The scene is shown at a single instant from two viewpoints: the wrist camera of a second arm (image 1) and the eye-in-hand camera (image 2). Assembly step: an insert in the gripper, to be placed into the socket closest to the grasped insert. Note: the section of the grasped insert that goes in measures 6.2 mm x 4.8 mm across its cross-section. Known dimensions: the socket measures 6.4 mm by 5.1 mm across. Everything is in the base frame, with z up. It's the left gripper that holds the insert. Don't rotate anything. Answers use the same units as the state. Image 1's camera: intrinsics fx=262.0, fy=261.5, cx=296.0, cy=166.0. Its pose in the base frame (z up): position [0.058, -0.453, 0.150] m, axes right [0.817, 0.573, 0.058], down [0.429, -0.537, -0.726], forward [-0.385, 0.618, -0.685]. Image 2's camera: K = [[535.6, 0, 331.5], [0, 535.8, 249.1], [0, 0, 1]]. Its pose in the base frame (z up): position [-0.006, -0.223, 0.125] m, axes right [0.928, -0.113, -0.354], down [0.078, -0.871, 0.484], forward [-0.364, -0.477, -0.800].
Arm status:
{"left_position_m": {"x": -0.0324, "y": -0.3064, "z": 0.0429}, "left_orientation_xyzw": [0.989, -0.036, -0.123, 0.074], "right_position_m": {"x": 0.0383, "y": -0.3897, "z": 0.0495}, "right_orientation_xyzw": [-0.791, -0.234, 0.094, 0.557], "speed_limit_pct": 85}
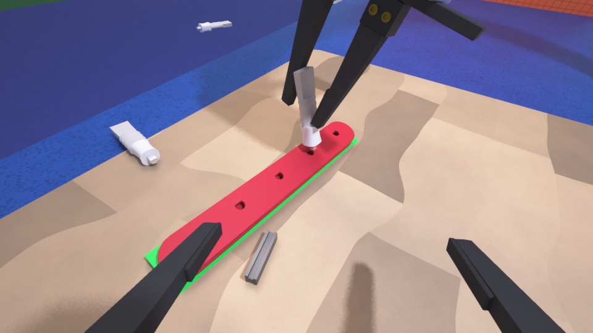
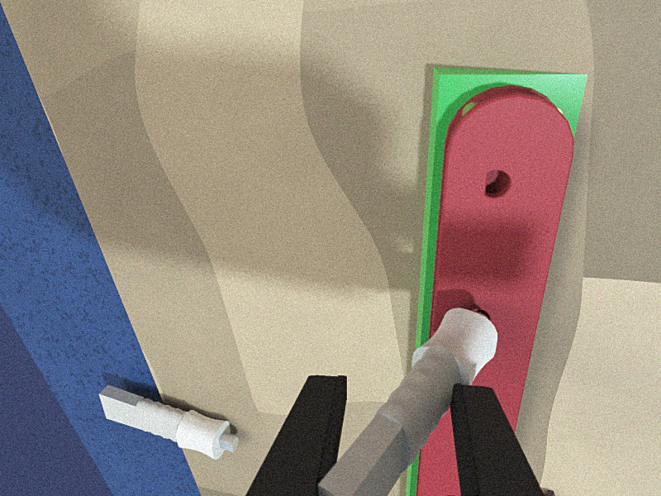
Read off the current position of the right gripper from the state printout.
{"x": 0.0383, "y": -0.3897, "z": 0.0495}
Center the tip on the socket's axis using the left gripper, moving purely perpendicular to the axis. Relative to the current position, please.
{"x": 0.0000, "y": -0.0019, "z": 0.0000}
